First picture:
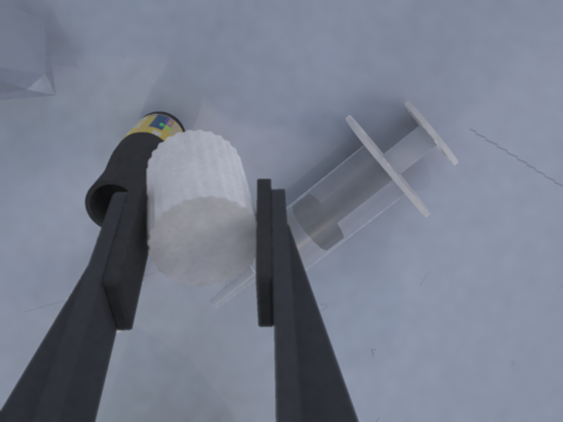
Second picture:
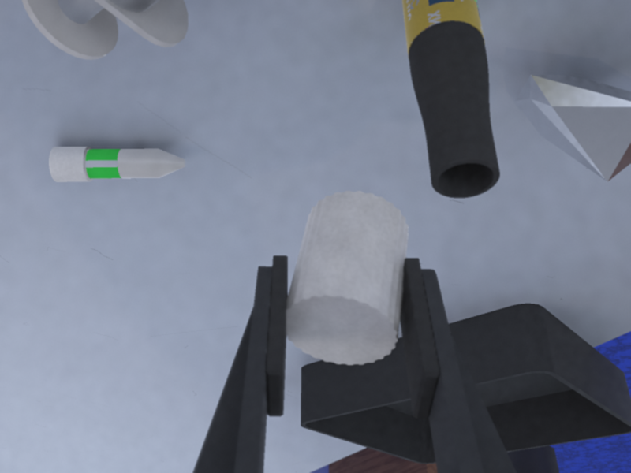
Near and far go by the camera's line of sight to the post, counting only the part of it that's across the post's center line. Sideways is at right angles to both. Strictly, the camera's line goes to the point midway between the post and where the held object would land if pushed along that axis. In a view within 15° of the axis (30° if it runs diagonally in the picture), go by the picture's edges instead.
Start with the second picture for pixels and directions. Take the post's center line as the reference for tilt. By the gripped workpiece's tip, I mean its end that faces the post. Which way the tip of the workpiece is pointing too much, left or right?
It points too much to the right.
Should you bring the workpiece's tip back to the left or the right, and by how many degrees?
The left, 8°
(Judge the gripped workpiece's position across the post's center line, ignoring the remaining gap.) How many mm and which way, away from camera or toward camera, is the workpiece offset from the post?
4.8 mm away from the camera.
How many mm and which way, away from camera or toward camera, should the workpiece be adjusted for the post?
4.8 mm toward the camera.
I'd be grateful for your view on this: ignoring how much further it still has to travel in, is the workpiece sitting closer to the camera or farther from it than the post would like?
farther
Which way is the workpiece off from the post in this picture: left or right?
left
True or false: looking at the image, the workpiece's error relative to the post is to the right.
False
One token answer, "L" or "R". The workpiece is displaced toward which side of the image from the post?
L
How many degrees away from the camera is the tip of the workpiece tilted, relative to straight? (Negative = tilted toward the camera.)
14°
